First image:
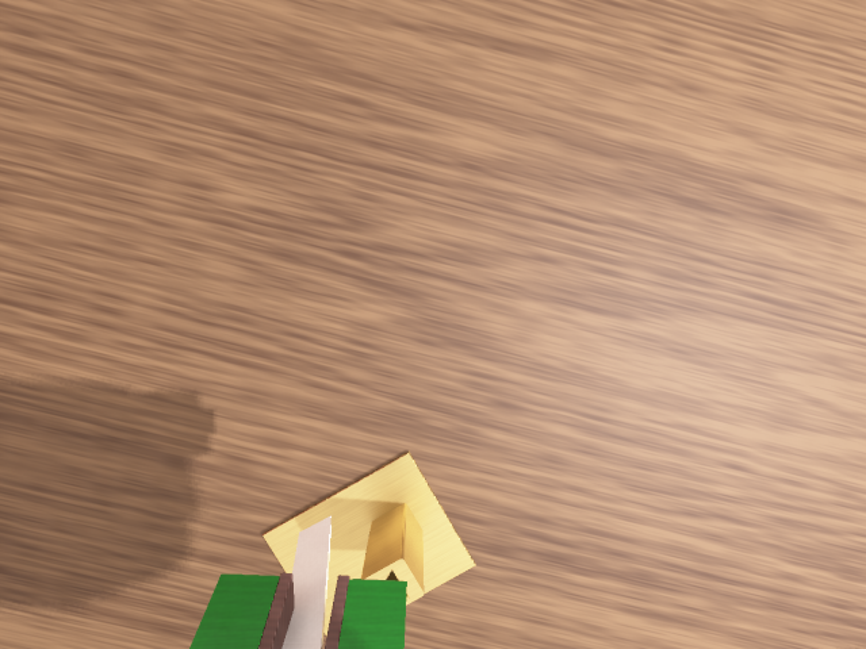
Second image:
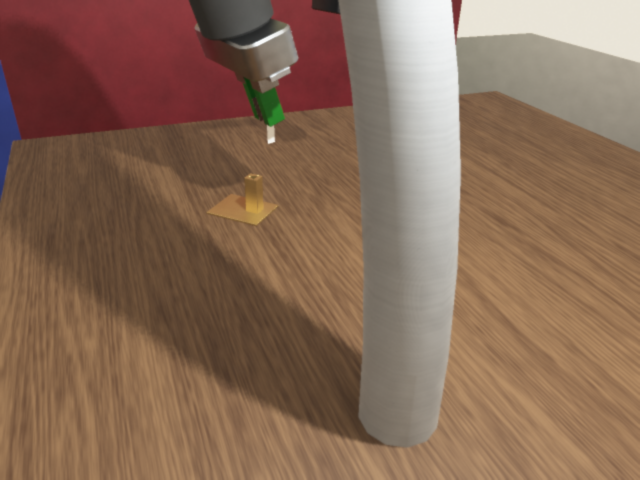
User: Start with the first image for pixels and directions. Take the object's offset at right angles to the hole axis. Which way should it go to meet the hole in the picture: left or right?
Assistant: Right

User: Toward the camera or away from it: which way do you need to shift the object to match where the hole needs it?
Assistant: Away

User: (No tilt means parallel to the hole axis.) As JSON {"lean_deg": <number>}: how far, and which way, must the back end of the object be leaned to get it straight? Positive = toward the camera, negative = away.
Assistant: {"lean_deg": 4}

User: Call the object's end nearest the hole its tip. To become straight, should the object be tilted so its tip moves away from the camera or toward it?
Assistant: It should be tilted so its tip moves away from the camera.

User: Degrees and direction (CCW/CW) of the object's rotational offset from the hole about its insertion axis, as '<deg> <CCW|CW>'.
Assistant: 33 CW

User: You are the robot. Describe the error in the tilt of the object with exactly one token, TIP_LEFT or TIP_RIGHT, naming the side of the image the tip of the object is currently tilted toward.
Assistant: TIP_LEFT

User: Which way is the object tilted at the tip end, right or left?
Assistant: Left
